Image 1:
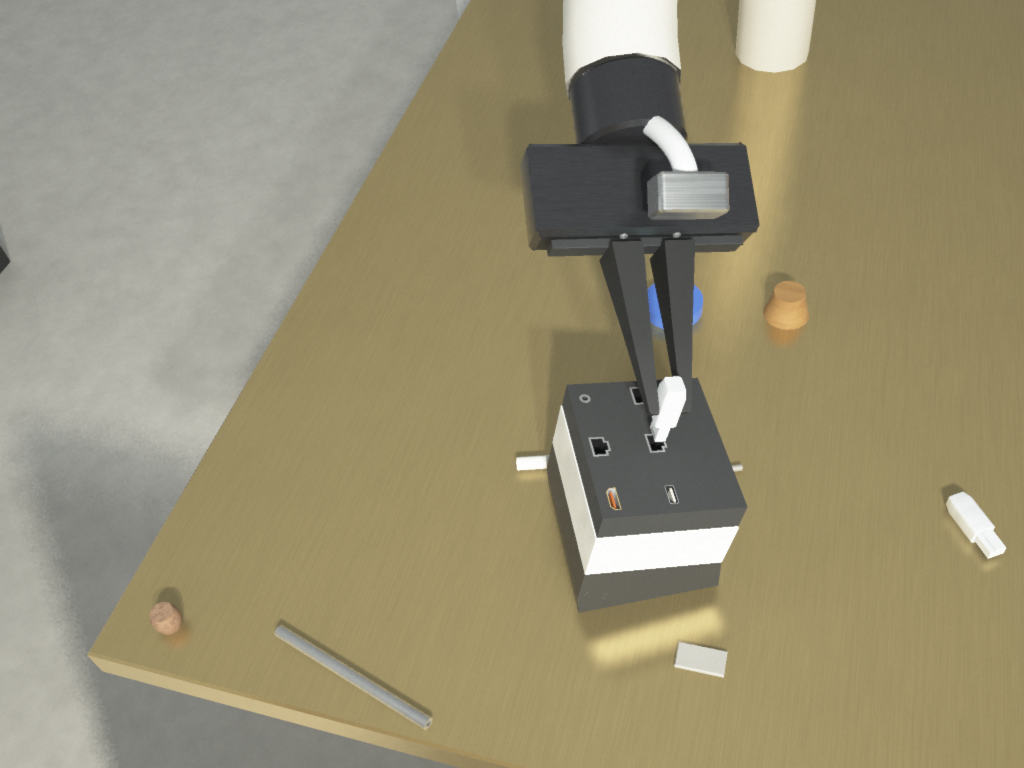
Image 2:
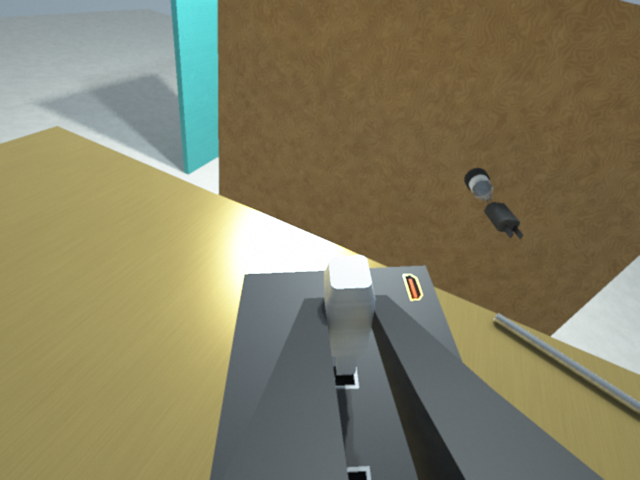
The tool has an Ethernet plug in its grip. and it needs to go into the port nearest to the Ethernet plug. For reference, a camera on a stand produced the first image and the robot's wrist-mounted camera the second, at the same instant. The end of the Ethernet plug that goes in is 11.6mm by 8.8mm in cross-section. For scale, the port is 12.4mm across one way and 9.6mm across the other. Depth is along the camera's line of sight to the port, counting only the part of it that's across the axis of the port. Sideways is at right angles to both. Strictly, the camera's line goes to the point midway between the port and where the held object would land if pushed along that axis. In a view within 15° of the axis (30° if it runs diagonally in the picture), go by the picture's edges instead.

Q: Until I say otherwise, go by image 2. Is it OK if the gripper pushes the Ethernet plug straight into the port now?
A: Yes. It's lined up and straight, so push it straight in.
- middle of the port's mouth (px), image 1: [654, 442]
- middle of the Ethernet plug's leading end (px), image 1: [657, 434]
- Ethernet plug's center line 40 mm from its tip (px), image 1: [672, 391]
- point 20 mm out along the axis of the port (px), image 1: [661, 422]
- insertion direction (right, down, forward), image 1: [-0.11, 0.67, 0.74]
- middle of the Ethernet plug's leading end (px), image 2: [344, 359]
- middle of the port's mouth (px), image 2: [343, 369]
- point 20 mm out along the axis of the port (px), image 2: [345, 340]
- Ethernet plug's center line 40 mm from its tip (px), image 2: [348, 286]
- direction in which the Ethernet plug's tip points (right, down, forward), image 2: [0.02, 0.75, 0.66]
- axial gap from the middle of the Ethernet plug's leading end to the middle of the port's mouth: 8 mm
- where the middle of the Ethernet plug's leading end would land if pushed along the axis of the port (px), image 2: [343, 370]
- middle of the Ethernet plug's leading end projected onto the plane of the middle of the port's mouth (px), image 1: [654, 442]
